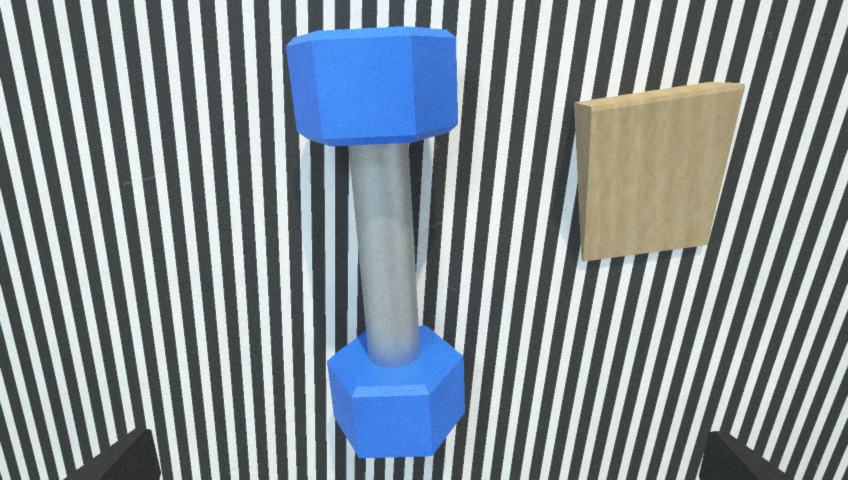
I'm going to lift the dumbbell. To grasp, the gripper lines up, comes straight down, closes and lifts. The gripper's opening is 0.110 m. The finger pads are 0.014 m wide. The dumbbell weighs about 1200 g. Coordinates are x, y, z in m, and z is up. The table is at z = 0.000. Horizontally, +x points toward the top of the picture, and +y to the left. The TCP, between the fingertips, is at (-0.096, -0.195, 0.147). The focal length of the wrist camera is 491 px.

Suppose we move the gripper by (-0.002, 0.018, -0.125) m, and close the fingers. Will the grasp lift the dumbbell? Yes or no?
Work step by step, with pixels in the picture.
Open fingertips: (264, 247) and (512, 247)
Their height above the table: 0.022 m
Way in: clear.
The fingers overlap it by 0.018 m from their tips.
Width at the pads: 0.024 m
Once gripped, the pads press on it head-on.
Weight: about 1200 g
Center of mass: (386, 252), 0.000 m horizontally from the middle of where it's gripped
The pads can hold that.
Answer: Yes

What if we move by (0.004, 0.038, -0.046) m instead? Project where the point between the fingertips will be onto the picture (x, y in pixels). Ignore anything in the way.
(297, 321)

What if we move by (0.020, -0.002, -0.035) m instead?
(436, 287)

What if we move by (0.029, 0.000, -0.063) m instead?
(428, 221)
